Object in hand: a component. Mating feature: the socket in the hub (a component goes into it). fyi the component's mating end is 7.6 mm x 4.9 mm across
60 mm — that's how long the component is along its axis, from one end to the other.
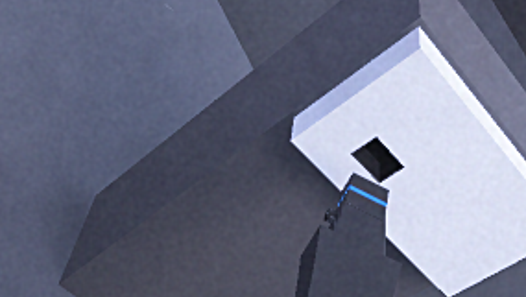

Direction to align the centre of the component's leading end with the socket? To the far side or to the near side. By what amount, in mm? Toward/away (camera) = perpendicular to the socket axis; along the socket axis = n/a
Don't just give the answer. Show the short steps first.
Leading end at [365, 189], socket at [377, 160]
Gap along the axis ≈ 10.0 mm
Pushed straight in, it lands at [366, 159]
Its miss has a component of 1.5 px to the near side
Scale that way ≈ 4.28 px/mm
Offset = 1.5 / 4.28 = 0.4 mm
=> Far side, 0.4 mm

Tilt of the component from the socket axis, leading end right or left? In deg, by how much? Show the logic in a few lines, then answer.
Leading end at [365, 189]
20 mm back along its center line: [351, 257]
If it were straight, that would be at [363, 261]
The difference has a component of 12.1 px left
At about 5.93 px/mm, that's 12.1 / 5.93 = 2.0 mm
Its rear end leans asin(2.0 / 20) = 6° that way, so its leading end points right
=> Right, 6 degrees

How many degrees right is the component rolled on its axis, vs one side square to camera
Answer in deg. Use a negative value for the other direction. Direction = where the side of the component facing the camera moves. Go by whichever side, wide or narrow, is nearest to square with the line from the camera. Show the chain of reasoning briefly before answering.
Across its leading end, its midline runs from [347, 180] to [383, 198]
Square to the camera, that would run from [345, 185] to [385, 193]
So it's rolled about 18° right
=> 18

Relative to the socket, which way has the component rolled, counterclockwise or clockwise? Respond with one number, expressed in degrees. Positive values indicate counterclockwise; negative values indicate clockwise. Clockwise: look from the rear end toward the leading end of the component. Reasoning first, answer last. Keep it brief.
Across its leading end, its midline runs from [347, 180] to [383, 198]
Matched to the socket, that would run from [352, 175] to [377, 203]
So it's rolled about 24° counterclockwise
=> 24

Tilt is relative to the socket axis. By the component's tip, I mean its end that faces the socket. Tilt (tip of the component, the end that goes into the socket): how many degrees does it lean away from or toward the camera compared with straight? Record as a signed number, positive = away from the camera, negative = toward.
2°

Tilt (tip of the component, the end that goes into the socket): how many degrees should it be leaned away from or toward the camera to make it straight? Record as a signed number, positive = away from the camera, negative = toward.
-2°
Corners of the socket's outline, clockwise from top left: [352, 153], [376, 137], [403, 167], [379, 182]
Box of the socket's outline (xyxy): [352, 137, 403, 182]
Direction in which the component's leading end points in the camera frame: [0.14, -0.67, 0.73]
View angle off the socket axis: 35 degrees
